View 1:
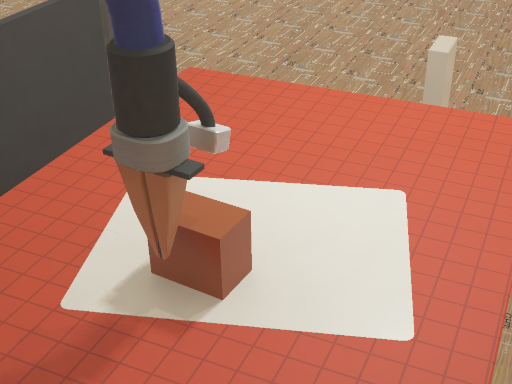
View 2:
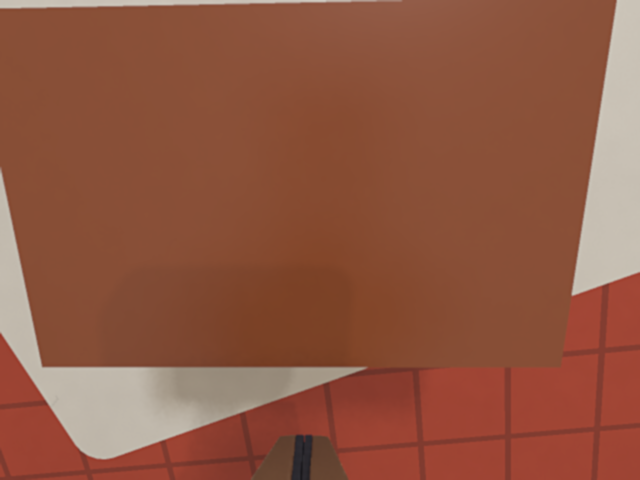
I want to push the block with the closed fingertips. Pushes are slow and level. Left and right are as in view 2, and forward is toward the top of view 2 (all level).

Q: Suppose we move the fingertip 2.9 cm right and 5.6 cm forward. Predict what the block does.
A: It slides, and turns counterclockwise by about 30° (seen from above).

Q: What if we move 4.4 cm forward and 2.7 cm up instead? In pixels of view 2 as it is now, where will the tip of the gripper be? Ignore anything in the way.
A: (292, 329)

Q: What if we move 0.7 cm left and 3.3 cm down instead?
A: (287, 366)

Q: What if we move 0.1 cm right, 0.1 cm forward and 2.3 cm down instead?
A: (311, 382)

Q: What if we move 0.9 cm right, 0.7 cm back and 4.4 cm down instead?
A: (338, 368)

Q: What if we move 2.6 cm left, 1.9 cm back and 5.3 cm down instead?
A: (241, 381)
